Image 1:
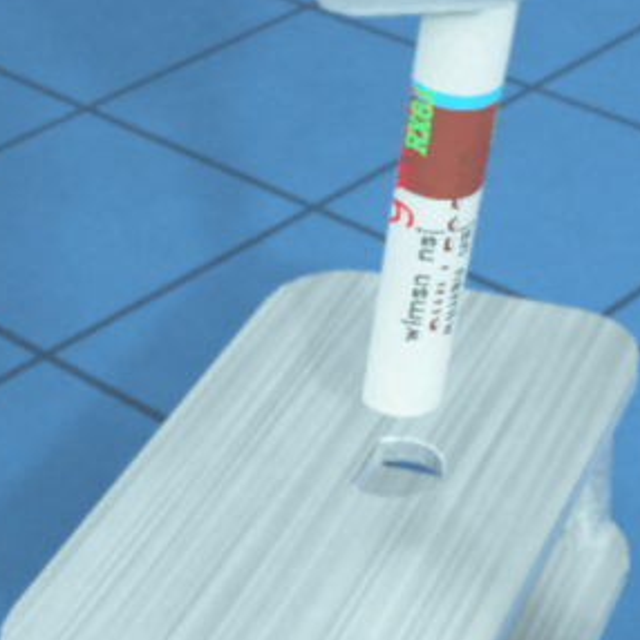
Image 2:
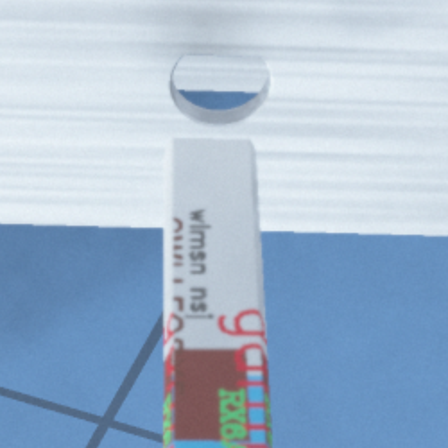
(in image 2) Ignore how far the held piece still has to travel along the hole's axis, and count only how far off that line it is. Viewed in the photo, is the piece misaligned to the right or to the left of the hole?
Left
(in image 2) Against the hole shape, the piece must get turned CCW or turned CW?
CW
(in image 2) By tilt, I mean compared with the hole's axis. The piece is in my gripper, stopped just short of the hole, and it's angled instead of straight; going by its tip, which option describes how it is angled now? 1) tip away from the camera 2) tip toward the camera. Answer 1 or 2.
2
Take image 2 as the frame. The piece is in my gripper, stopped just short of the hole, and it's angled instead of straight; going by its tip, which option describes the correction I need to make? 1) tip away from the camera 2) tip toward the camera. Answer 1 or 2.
1
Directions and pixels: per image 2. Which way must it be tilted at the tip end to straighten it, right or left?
left
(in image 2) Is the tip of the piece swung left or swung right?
It's swung right.
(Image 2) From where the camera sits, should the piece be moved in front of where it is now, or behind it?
in front
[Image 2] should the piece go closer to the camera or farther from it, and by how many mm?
closer to the camera, 1 mm
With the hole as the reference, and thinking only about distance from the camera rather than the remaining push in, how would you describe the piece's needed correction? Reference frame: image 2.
Closer to the camera
